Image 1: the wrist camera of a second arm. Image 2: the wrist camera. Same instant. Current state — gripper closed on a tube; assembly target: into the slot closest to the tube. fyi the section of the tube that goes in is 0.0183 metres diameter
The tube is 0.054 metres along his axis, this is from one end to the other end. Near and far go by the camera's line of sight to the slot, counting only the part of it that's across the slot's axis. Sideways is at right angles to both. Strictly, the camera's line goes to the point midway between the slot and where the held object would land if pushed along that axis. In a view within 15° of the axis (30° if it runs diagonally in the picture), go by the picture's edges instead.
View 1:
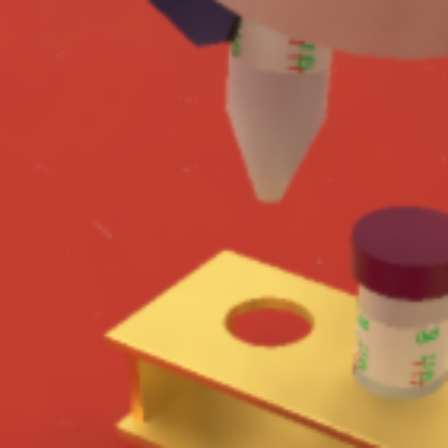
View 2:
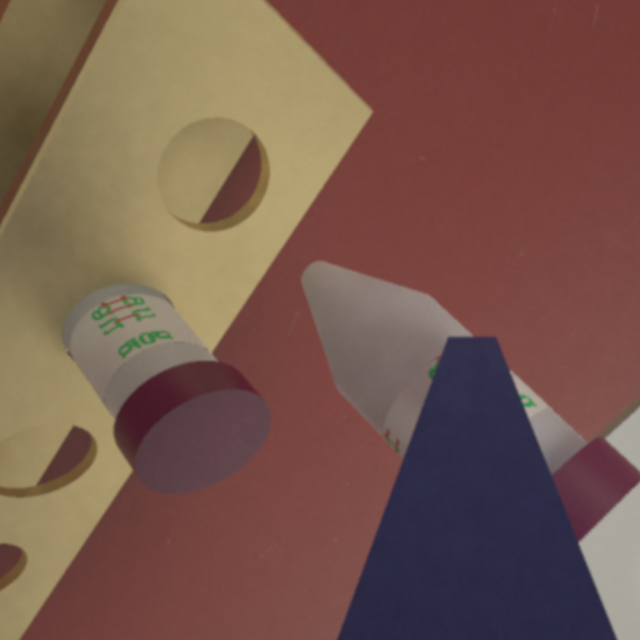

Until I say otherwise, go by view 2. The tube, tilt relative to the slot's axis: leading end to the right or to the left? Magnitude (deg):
0.5° left

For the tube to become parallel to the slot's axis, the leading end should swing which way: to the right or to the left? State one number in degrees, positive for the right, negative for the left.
+0.5

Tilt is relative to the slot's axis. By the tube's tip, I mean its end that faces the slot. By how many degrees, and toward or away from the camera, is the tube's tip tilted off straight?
6.8 degrees, toward the camera.

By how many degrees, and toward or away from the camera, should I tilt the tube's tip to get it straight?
6.8 degrees, away from the camera.
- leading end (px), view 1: (268, 197)
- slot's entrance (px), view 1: (269, 321)
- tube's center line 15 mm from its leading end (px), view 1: (275, 119)
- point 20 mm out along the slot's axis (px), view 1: (269, 235)
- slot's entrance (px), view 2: (217, 178)
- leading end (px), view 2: (314, 274)
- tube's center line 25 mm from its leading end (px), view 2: (428, 387)
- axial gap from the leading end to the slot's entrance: 28 mm
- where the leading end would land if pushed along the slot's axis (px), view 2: (218, 177)
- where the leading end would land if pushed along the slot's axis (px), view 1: (269, 321)

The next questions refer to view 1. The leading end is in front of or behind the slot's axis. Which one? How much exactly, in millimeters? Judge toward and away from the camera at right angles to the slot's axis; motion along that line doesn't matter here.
0 mm
